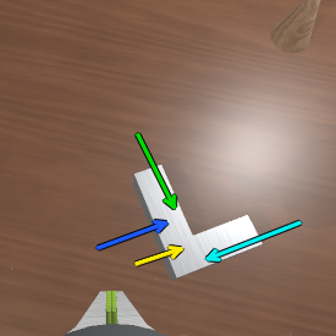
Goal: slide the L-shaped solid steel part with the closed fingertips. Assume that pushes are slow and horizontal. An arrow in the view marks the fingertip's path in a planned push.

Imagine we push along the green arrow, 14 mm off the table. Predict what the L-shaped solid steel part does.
It slides along with almost no turn.
